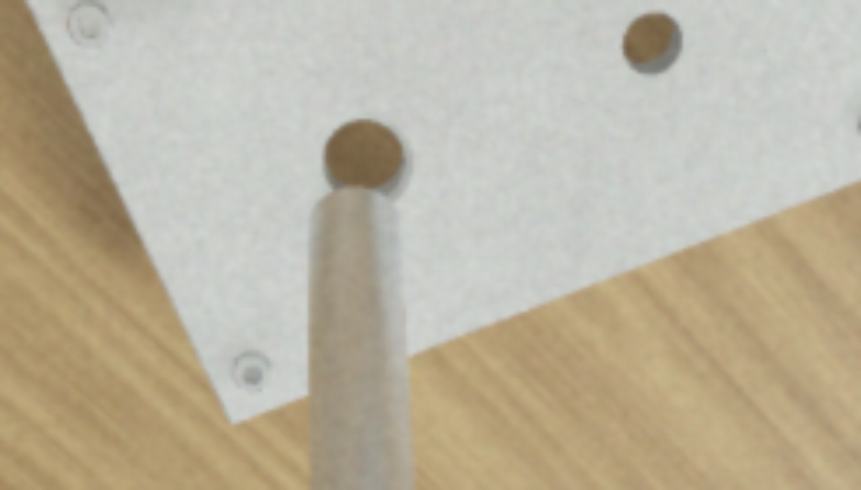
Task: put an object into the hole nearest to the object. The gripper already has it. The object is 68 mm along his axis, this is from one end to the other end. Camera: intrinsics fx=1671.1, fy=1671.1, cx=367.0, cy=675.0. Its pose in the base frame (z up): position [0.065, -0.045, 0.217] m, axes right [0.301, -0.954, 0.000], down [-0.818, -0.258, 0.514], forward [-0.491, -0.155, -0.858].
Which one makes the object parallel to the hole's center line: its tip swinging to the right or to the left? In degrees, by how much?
Right, 1°
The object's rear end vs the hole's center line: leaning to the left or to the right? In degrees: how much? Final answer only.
Right, 1°
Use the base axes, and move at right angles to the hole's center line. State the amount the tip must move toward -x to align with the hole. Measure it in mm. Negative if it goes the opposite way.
1.2
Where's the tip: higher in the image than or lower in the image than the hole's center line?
Higher
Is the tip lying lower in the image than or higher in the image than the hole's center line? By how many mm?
Higher, 1.5 mm
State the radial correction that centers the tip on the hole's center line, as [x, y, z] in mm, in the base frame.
[-1.2, -1.3, 0.0]
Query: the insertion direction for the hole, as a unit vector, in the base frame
[0.00, 0.00, -1.00]
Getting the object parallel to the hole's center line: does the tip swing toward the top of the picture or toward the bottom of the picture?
Down
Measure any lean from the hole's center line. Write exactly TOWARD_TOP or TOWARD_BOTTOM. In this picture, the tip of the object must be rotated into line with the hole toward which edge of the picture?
TOWARD_BOTTOM
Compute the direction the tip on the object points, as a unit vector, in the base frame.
[0.37, 0.14, -0.92]
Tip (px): (354, 225)
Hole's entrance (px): (363, 163)
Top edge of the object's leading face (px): (354, 187)
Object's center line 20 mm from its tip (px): (358, 371)
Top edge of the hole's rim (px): (363, 120)
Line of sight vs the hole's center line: 14°
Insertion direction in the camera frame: [0.00, -0.51, 0.86]
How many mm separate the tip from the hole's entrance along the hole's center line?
Can't tell exactly when looking along the axis: probably 18 to 39 mm. A side view would help.
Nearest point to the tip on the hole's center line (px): (362, 241)
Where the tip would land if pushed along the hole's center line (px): (355, 150)
